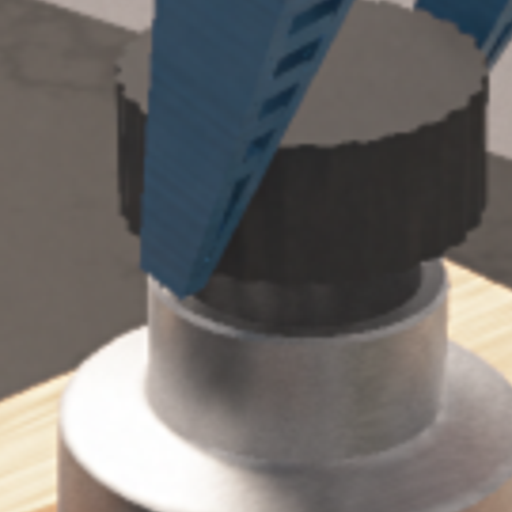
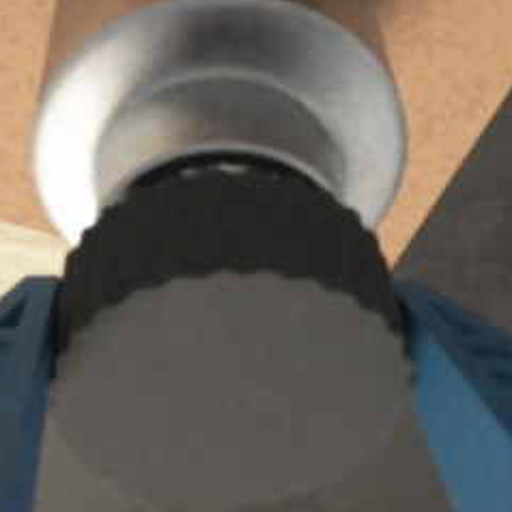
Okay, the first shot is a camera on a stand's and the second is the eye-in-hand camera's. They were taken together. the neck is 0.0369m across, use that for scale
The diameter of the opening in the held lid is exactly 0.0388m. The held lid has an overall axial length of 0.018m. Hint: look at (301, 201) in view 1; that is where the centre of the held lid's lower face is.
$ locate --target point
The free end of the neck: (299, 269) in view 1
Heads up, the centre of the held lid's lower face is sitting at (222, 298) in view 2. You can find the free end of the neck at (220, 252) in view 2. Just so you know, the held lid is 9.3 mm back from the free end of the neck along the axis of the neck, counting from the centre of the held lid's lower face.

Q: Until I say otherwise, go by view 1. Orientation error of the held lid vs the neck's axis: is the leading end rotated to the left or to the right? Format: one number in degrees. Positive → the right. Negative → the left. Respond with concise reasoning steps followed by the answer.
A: Leading end at (301, 201)
10 mm back along its center line: (301, 127)
If it were straight, that would be at (304, 126)
The difference has a component of 3.1 px to the left
At about 8.34 px/mm, that's 3.1 / 8.34 = 0.4 mm
Its tail end leans asin(0.4 / 10) = 2° that way, so its leading end points to the right
Answer: 2
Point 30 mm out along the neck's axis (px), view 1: (307, 46)
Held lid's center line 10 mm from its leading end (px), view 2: (226, 353)
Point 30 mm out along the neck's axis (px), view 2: (227, 417)
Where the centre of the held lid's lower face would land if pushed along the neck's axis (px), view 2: (220, 252)
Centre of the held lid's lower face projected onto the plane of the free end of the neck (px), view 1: (299, 269)

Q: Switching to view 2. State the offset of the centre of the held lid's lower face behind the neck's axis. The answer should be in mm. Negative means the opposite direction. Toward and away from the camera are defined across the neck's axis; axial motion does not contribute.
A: 0.0

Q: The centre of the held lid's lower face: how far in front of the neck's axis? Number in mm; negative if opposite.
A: 0.0
